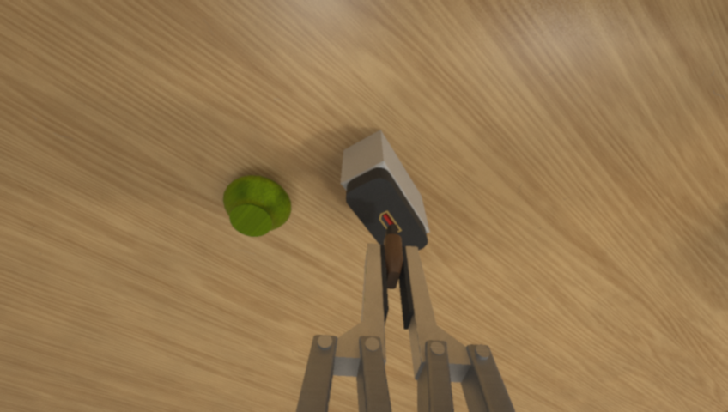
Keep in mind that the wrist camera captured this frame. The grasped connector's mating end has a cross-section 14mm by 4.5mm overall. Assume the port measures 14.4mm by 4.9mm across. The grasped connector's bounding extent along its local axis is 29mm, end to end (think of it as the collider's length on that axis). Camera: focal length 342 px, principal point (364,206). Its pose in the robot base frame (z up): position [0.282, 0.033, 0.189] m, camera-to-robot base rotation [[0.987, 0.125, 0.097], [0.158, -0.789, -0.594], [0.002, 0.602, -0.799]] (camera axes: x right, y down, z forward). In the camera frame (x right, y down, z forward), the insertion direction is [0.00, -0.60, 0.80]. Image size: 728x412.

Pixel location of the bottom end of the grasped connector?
(390,234)
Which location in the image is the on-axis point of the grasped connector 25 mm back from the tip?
(392,274)
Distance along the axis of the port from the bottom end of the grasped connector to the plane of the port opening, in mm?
16.3 mm
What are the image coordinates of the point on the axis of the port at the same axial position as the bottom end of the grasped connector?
(391,244)
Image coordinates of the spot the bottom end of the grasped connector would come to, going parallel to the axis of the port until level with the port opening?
(388,213)
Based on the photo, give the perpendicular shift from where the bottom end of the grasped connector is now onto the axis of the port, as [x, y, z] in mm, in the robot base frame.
[2.0, -6.3, 0.0]
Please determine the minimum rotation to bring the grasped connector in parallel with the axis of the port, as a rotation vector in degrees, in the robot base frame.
[-1, 1, 0]
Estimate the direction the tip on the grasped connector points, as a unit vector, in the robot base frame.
[0.02, 0.01, -1.00]
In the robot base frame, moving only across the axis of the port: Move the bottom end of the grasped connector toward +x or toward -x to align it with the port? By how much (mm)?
+x, 2.0 mm
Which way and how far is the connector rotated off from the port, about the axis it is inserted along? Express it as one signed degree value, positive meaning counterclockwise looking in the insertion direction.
-37°
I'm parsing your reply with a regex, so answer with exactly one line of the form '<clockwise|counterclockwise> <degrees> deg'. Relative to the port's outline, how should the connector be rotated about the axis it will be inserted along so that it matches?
counterclockwise 37 deg
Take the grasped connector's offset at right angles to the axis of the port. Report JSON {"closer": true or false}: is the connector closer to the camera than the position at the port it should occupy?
{"closer": true}
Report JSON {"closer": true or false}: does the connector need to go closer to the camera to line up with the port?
{"closer": false}
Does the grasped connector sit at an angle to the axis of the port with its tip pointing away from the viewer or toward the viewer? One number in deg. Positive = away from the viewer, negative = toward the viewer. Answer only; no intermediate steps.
0
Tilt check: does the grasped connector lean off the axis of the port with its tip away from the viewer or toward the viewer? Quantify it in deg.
0°
